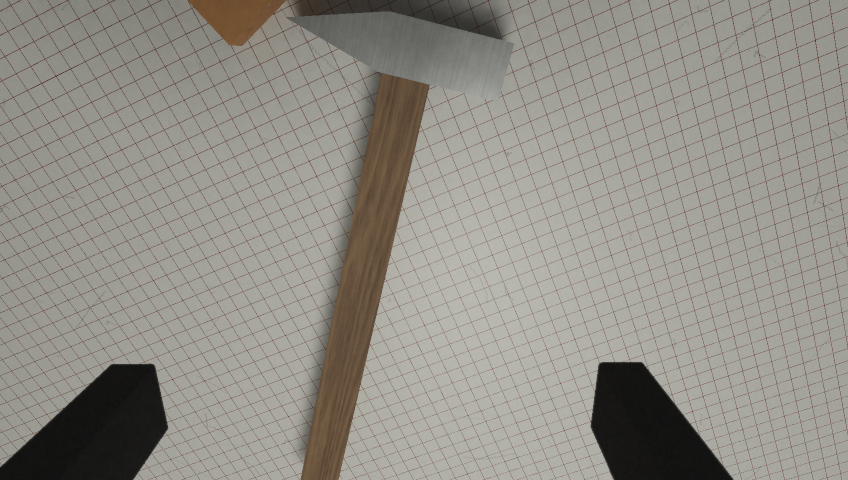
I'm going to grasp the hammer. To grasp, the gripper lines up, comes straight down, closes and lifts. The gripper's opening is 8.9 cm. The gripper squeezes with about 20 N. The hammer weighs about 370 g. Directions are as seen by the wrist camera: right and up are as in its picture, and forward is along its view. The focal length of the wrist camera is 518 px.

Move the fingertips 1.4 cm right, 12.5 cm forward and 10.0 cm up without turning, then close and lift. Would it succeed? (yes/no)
yes

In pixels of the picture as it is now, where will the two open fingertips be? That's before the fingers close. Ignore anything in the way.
(334, 89) and (533, 88)

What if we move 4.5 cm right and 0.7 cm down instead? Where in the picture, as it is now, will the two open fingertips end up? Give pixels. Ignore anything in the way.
(379, 432) and (812, 431)

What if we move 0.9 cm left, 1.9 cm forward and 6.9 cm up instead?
(165, 91) and (532, 89)
